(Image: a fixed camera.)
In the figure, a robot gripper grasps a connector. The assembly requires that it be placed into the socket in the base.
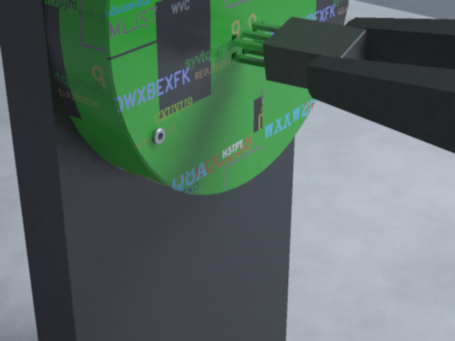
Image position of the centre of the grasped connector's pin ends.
(244, 41)

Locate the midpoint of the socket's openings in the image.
(244, 43)

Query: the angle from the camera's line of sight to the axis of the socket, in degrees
57

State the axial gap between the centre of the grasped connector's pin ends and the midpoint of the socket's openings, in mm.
2

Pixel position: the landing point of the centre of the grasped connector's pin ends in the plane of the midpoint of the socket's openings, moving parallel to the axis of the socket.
(237, 39)

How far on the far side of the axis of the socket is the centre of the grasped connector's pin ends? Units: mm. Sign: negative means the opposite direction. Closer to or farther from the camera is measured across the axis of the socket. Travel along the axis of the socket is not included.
-4

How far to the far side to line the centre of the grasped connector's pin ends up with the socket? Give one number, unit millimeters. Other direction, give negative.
+4

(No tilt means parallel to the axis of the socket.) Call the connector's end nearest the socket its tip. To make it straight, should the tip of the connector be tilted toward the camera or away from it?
The tip should be tilted 4° away from the camera.

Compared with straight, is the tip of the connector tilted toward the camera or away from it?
The tip is tilted 4° toward the camera.

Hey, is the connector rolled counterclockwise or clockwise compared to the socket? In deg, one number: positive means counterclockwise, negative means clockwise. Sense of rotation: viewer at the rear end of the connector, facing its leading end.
+13

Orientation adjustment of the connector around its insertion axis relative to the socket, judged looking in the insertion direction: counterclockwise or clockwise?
clockwise

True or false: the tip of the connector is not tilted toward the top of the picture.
True
